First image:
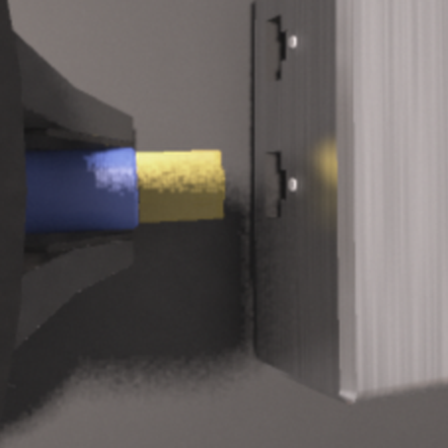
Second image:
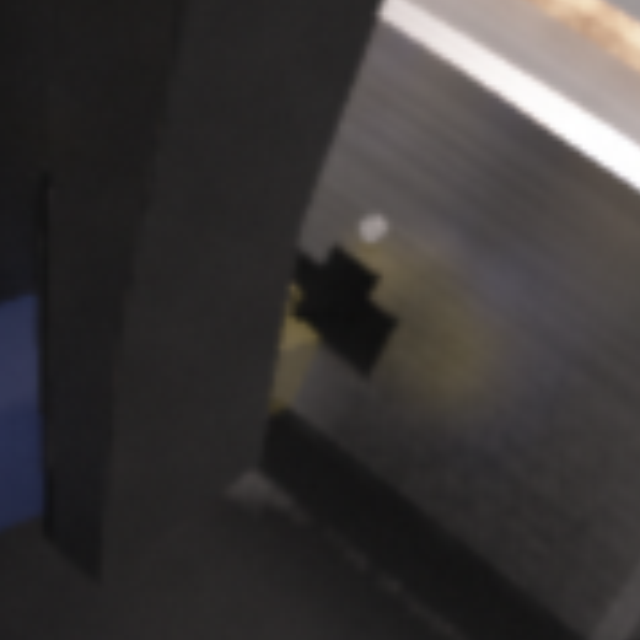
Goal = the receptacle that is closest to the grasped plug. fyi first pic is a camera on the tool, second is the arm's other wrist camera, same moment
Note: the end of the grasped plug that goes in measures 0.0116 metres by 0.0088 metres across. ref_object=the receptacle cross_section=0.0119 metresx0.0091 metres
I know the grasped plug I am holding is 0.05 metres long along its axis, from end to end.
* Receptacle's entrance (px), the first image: (273,184)
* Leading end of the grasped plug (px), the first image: (218,184)
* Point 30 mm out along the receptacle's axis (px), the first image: (110,186)
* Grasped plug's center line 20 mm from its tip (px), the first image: (105,189)
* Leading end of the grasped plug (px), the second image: (253,331)
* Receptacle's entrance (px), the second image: (327,316)
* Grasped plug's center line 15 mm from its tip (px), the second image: (134,369)
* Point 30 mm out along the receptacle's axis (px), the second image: (109,328)
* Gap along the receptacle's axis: 10 mm
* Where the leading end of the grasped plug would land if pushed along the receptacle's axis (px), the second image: (319,327)
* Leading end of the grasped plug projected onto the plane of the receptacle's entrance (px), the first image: (270,183)

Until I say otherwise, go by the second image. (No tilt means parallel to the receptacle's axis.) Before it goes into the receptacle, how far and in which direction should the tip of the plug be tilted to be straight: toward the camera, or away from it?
4° away from the camera

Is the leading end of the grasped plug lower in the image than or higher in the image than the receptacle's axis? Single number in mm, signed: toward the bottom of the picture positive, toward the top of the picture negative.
1

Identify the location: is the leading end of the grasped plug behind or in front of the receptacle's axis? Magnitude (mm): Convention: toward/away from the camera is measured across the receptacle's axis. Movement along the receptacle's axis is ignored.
1 mm behind

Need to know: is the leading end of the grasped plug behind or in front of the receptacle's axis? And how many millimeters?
1 mm behind

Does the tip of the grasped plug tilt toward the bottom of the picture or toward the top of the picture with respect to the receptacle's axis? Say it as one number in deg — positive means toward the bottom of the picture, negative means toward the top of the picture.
-9

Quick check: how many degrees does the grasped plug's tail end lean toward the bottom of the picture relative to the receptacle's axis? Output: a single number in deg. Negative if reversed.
9
